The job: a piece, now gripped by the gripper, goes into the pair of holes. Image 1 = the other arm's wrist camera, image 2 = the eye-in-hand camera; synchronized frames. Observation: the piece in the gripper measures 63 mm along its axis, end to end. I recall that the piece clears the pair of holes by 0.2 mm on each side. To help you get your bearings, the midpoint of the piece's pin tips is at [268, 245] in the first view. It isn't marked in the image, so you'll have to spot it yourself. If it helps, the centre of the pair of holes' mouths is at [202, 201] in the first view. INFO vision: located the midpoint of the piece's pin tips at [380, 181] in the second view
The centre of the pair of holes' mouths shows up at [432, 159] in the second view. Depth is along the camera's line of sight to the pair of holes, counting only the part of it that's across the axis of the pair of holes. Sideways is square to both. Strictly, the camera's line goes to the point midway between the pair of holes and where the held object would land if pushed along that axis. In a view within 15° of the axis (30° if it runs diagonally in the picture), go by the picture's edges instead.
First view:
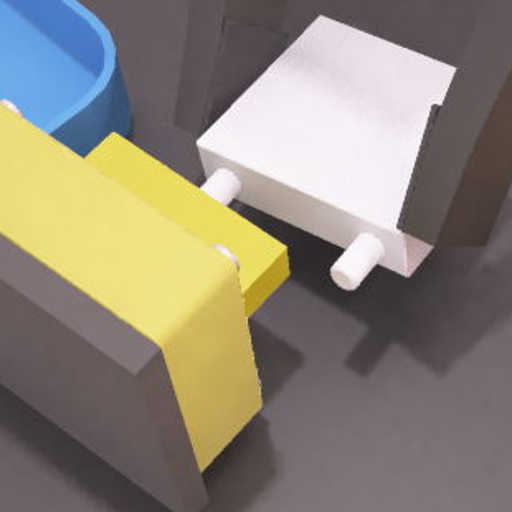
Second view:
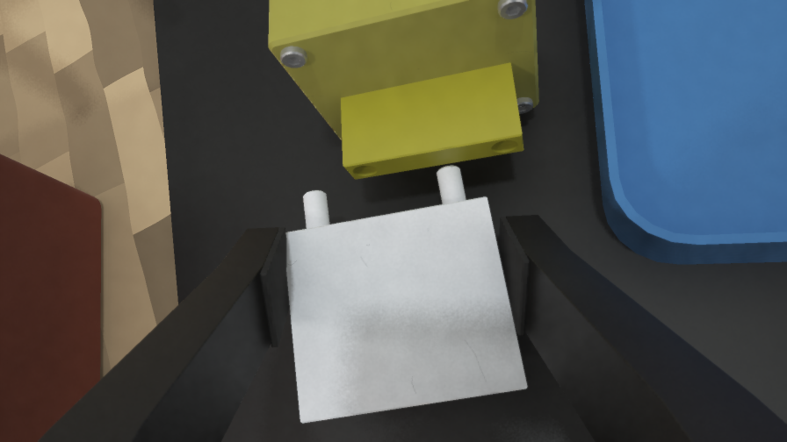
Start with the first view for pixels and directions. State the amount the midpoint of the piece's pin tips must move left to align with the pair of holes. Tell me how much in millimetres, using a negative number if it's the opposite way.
+16.7

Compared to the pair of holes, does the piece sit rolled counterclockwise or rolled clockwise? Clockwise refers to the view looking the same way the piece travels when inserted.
Clockwise

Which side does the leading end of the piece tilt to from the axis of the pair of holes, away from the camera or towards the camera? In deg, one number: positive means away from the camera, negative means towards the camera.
-5

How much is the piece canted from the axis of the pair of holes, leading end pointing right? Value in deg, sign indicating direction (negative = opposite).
+2

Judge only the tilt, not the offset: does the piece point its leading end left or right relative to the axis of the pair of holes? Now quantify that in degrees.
Right, 2°

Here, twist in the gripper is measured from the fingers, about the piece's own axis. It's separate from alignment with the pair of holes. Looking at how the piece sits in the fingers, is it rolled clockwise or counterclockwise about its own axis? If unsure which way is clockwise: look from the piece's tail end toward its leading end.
Counterclockwise
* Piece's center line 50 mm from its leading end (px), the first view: [391, 108]
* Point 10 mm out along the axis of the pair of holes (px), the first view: [231, 173]
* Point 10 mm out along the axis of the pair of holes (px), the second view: [435, 191]
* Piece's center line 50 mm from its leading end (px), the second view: [407, 354]
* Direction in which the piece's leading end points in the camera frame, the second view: [-0.15, -0.94, 0.29]
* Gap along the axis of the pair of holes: 2.2 mm
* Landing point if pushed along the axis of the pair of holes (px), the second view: [380, 174]
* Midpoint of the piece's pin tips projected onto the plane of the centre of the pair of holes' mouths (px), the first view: [262, 252]
